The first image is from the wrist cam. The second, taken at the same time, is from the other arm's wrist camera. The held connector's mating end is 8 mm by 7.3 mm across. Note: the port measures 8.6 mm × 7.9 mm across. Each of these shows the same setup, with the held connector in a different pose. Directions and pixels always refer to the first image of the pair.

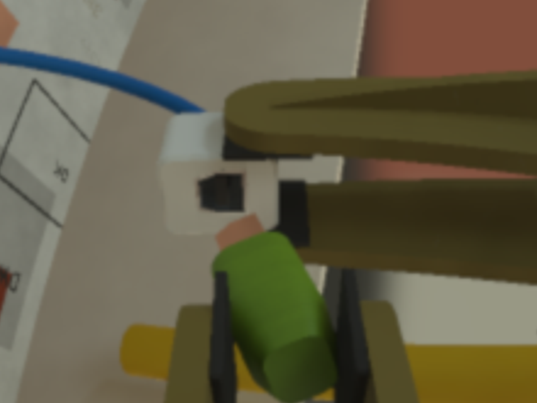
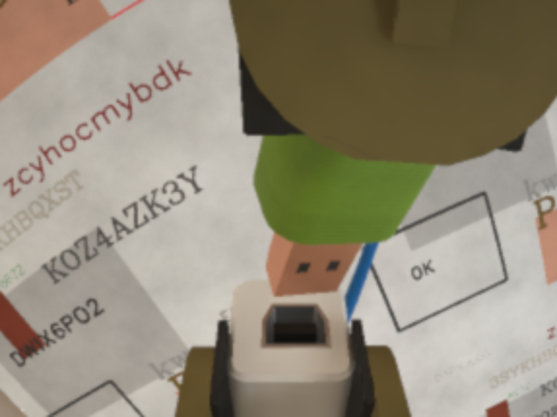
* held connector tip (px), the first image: (241, 241)

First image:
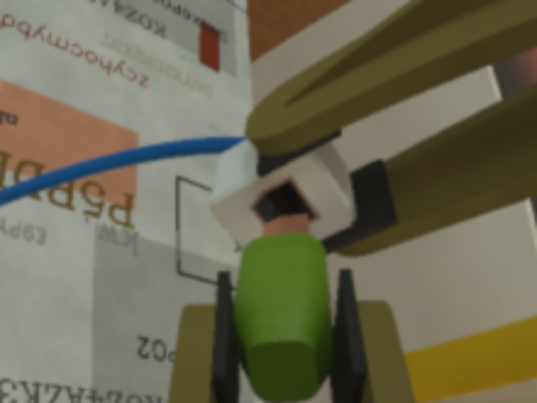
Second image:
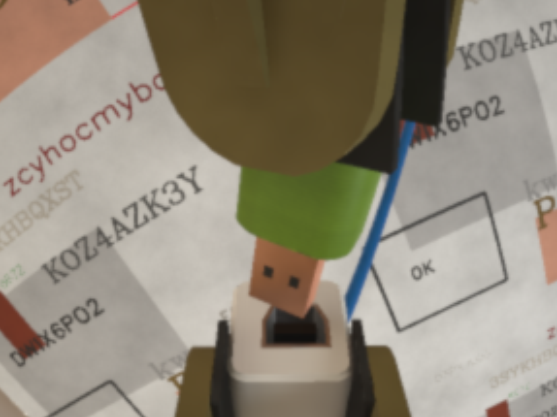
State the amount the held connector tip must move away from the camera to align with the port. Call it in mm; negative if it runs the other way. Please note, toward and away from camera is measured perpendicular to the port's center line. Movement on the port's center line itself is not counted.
-1.3
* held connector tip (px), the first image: (287, 237)

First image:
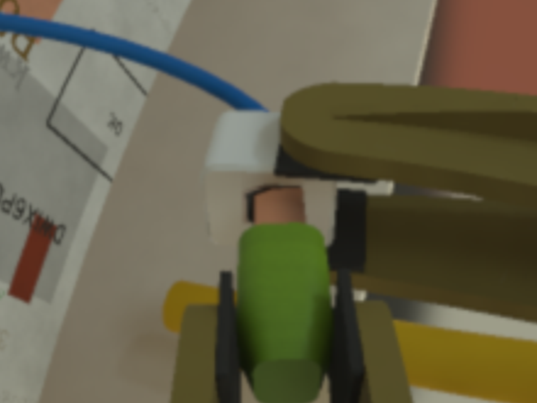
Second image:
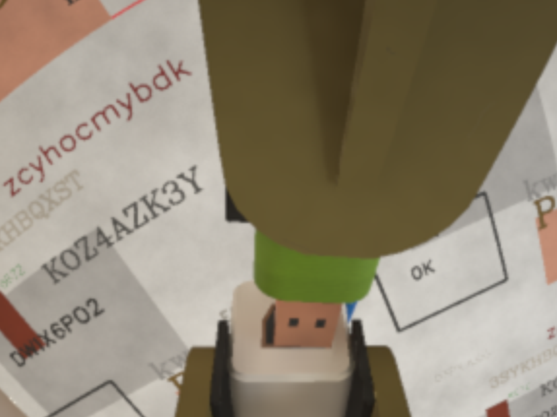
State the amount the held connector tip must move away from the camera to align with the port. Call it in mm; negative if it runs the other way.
+1.0
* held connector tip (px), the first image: (279, 208)

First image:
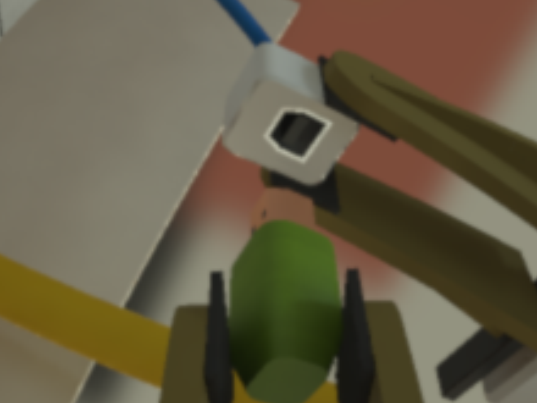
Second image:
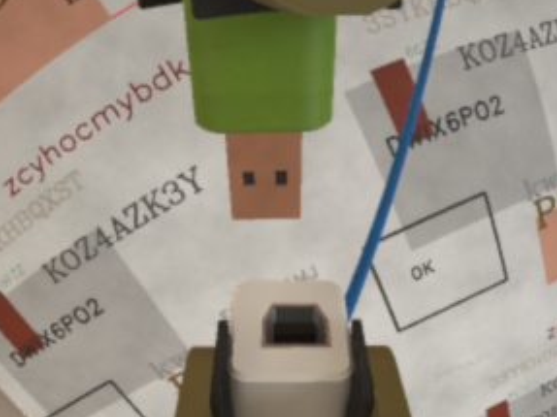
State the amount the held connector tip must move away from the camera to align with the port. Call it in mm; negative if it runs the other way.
-2.2
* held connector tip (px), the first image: (279, 208)

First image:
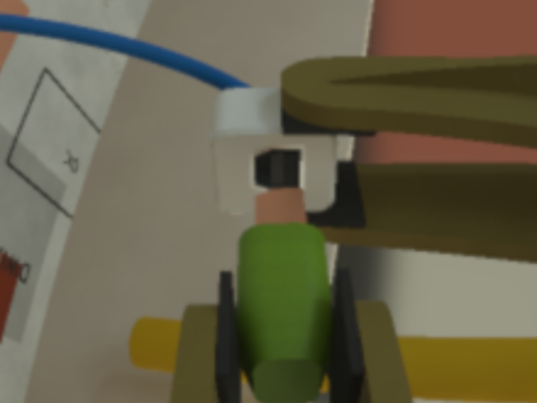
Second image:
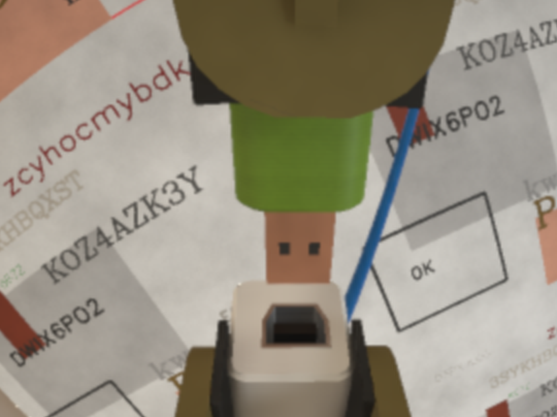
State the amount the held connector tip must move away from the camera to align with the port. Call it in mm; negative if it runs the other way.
0.0
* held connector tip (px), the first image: (279, 208)
